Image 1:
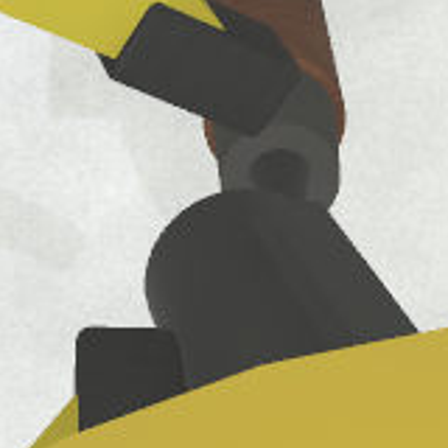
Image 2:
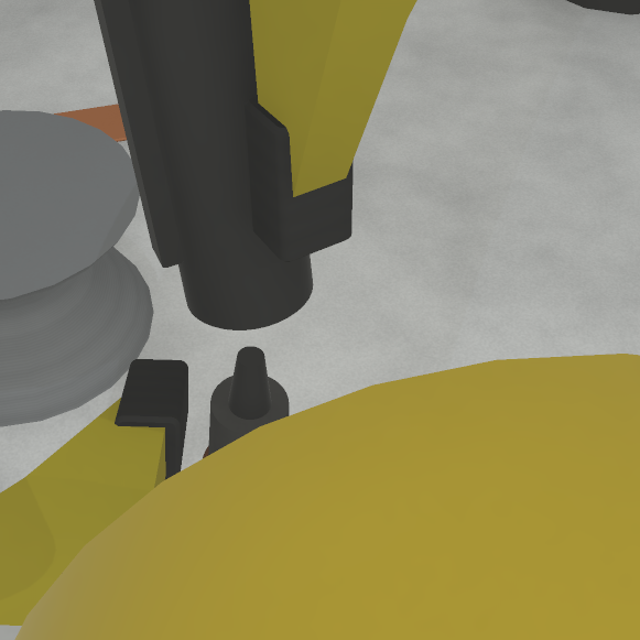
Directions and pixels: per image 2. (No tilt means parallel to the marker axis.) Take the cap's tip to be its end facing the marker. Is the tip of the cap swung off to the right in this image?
Yes.

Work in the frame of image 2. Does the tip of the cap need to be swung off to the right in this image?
No.

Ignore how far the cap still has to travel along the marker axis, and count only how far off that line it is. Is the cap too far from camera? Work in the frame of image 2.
No

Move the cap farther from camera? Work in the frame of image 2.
Yes

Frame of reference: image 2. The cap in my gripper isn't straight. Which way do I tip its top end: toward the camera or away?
Toward the camera.

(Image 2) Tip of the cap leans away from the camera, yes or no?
No
